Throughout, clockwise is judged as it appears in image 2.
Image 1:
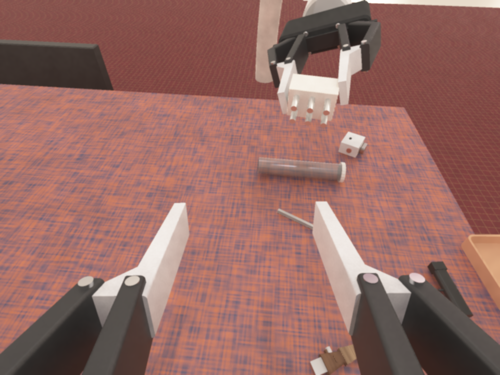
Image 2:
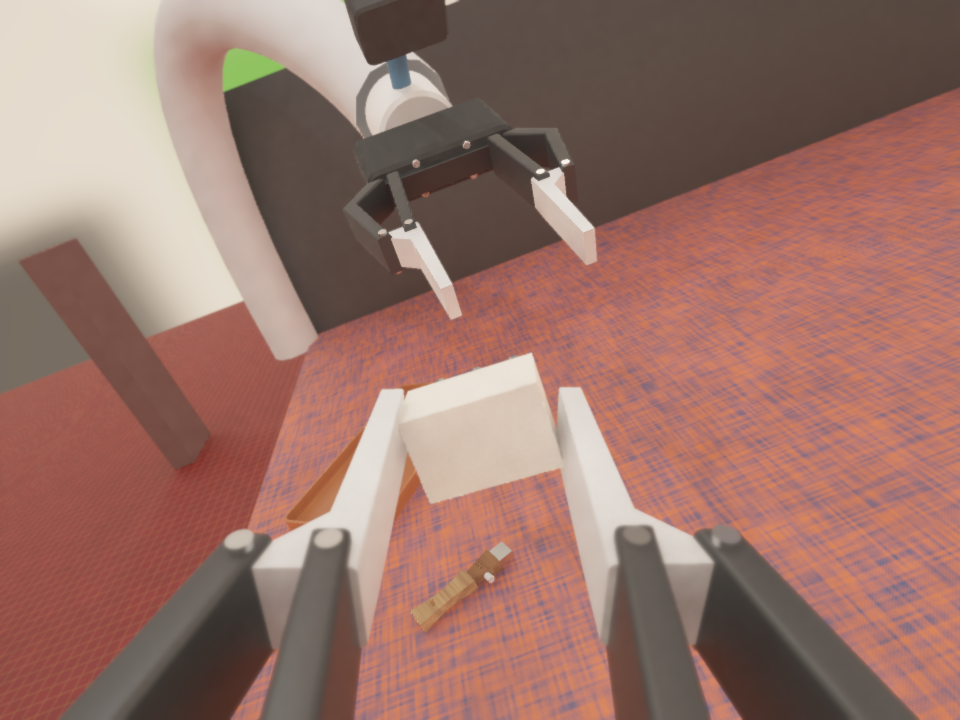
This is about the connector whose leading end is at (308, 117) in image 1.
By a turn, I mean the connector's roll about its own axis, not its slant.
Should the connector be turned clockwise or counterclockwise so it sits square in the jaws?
Clockwise
